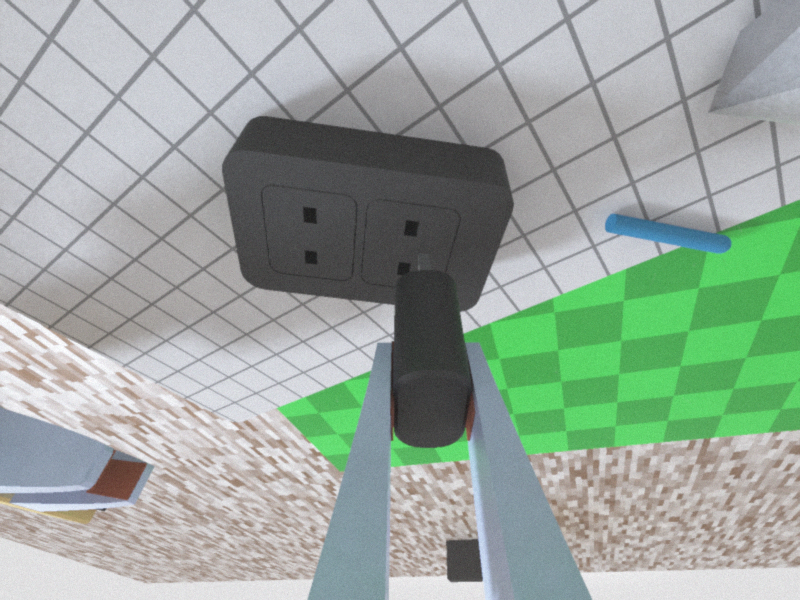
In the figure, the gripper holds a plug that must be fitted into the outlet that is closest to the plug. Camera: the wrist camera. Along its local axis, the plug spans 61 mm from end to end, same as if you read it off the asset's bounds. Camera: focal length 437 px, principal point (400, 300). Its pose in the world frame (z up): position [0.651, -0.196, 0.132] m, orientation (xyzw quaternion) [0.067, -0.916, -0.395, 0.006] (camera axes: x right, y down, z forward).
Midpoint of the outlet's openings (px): (407, 249)
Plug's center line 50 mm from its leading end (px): (429, 385)
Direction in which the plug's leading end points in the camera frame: [0.00, -0.66, 0.76]

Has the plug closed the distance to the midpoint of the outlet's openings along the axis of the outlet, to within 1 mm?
No
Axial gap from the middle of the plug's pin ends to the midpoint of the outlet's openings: 17.1 mm
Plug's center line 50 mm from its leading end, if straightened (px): (421, 394)
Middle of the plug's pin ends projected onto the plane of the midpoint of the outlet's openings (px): (422, 254)

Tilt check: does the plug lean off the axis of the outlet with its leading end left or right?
Left

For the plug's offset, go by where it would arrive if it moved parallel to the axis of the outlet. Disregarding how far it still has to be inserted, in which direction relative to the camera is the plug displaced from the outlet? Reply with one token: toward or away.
away

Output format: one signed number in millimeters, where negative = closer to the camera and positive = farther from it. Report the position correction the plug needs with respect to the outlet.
-2.2

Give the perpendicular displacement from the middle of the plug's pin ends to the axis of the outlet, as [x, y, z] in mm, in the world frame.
[6.7, -1.4, 0.0]

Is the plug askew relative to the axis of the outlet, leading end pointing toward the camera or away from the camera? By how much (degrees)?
Away, 5°

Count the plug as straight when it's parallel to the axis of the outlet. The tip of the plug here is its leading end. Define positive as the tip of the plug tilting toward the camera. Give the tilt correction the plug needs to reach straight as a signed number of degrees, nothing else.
5

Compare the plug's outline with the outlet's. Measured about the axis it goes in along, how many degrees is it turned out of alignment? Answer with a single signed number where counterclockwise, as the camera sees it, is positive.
+7 degrees

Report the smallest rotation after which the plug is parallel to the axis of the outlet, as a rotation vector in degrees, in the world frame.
[-6, 2, 0]

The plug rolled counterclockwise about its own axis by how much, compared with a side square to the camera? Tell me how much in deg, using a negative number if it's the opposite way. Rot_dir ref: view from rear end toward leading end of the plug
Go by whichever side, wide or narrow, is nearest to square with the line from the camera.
-5

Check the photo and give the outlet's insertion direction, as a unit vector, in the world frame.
[0.00, 0.00, -1.00]

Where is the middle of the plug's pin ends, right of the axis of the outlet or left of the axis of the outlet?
Right

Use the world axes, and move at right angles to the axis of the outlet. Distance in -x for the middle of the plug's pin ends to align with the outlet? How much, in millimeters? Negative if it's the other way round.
-6.7

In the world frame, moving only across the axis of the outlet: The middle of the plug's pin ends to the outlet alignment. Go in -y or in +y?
-y
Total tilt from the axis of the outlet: 6°
